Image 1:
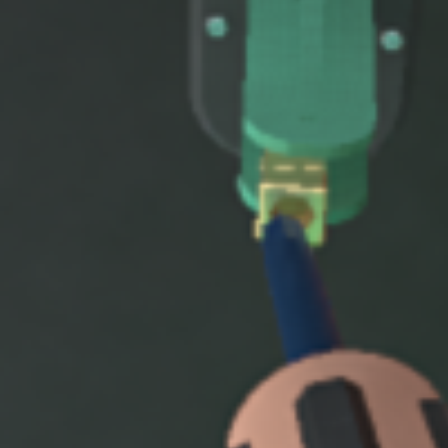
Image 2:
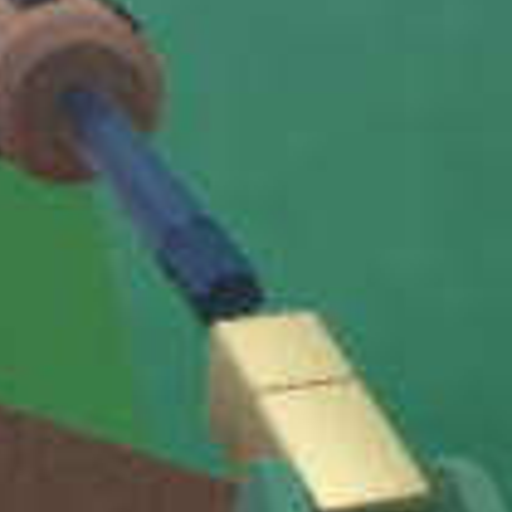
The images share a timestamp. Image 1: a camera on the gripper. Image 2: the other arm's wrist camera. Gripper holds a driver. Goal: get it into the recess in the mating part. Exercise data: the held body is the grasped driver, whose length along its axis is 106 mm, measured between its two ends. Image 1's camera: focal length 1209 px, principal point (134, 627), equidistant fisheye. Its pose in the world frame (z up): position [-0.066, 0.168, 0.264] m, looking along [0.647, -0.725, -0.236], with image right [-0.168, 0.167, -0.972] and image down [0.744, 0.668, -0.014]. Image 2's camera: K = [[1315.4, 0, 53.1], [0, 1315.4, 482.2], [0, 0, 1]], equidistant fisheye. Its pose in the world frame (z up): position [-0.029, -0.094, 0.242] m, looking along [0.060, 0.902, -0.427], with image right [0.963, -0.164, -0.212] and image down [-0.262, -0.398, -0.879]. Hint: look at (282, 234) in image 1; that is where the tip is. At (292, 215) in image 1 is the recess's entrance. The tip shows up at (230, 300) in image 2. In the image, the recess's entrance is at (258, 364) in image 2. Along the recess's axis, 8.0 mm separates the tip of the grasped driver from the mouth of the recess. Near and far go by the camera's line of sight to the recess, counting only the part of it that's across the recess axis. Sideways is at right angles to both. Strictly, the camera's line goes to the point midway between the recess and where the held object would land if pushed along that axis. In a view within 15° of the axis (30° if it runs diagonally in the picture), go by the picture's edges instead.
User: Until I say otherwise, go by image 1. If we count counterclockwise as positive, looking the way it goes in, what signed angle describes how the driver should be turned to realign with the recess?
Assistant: 20°
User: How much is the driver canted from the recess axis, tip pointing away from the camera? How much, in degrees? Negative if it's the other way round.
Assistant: -1
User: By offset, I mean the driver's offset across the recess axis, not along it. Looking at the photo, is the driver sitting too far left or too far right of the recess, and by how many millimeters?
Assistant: Too far left, 1 mm
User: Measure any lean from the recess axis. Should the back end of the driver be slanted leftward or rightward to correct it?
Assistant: It should be slanted leftward.
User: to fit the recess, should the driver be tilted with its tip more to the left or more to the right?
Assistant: right
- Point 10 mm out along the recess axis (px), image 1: (291, 238)
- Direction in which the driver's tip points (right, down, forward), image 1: [0.00, -0.65, 0.76]
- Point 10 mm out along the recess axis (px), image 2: (220, 301)
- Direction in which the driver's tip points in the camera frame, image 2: [0.21, 0.54, -0.81]
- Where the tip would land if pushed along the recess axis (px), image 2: (261, 351)
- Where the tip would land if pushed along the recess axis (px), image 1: (283, 215)
